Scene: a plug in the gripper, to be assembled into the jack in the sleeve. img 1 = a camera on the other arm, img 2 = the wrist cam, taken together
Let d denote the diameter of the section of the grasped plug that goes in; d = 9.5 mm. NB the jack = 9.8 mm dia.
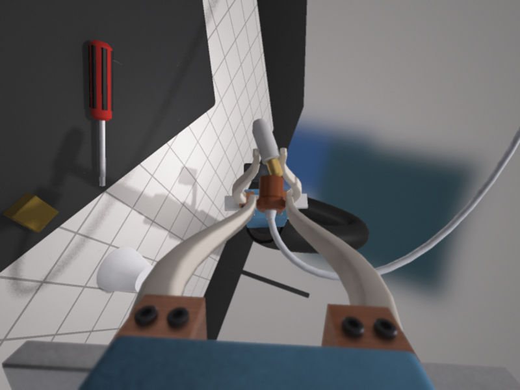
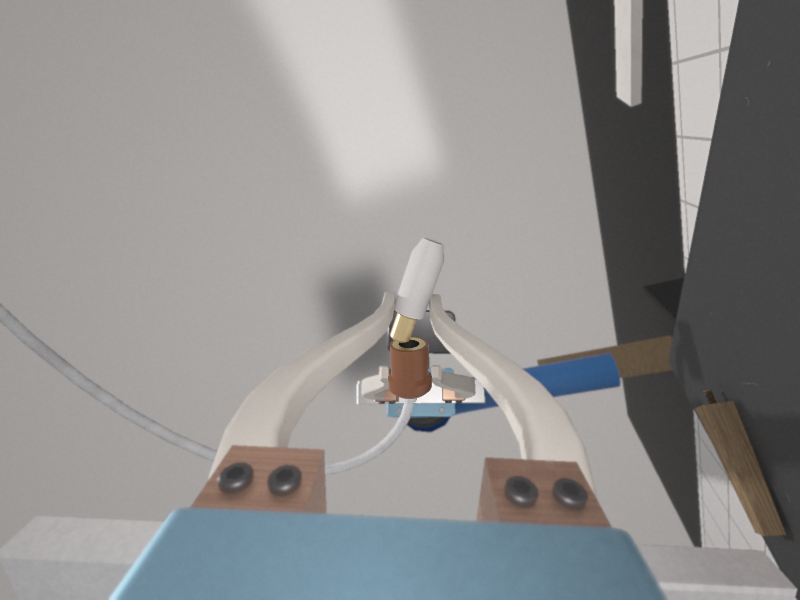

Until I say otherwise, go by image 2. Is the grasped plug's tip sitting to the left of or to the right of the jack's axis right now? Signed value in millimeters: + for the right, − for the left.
-4.6
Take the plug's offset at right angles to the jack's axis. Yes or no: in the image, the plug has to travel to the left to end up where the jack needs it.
No
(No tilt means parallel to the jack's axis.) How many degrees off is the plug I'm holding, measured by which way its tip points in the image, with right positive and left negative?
-20°
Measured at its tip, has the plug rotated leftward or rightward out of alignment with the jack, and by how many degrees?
Leftward, 20°
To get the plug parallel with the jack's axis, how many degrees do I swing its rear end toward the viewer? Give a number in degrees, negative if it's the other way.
1
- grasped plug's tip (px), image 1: [277, 176]
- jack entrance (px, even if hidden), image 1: [271, 179]
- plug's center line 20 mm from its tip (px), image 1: [269, 153]
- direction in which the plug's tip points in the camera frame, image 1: [0.31, 0.92, -0.23]
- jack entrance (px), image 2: [409, 343]
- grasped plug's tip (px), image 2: [398, 339]
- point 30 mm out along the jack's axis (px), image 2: [407, 281]
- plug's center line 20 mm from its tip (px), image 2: [412, 300]
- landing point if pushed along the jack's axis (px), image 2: [399, 344]
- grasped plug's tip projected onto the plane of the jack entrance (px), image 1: [277, 179]
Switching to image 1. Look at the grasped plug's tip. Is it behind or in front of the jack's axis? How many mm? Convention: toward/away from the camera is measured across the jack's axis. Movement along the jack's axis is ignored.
0.6 mm behind
